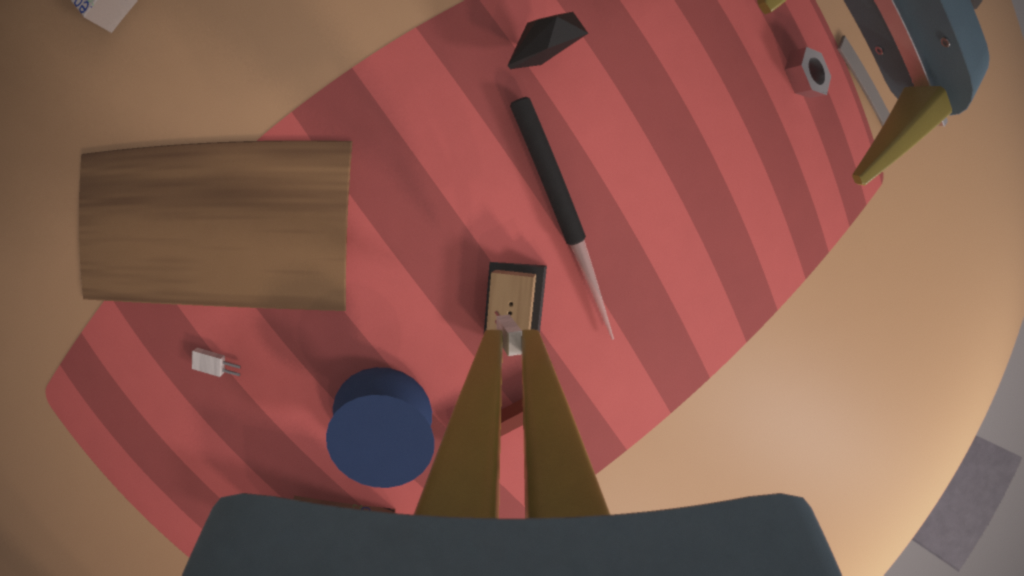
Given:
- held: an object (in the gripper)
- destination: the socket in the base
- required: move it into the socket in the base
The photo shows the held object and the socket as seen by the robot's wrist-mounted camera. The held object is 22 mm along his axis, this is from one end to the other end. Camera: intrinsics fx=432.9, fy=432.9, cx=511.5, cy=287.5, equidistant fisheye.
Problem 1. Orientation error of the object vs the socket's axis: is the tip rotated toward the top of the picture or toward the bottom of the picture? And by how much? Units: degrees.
9° up
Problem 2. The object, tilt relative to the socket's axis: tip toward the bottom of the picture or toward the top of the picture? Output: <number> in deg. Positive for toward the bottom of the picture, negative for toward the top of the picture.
-9
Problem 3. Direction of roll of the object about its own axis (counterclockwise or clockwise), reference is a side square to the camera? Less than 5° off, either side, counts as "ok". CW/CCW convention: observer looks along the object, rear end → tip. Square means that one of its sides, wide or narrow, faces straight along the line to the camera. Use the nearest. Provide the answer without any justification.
clockwise
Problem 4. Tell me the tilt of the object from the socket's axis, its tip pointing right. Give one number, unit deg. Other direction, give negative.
-25
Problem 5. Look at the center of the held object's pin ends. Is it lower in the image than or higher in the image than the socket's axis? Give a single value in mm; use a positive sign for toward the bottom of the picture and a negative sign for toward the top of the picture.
1.0
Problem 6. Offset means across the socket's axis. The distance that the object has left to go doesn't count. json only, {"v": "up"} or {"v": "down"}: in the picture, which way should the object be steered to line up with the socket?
{"v": "up"}
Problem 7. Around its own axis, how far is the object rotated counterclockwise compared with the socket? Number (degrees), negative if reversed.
6
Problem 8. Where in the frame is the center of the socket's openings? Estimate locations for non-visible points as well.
(510, 308)
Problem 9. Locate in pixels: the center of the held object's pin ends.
(496, 317)
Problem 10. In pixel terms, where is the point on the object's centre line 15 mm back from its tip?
(508, 334)
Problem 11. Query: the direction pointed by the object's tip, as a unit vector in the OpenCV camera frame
[-0.28, -0.31, 0.91]
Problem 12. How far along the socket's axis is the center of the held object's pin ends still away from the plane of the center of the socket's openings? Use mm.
Unclear when looking along the axis: roughly 0 to 12 mm. A look from the side would help.
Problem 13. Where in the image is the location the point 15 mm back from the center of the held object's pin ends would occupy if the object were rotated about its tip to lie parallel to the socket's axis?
(488, 327)
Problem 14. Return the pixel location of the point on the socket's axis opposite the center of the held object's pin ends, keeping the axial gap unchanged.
(506, 314)
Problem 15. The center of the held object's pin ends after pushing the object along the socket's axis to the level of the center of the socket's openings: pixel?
(501, 311)
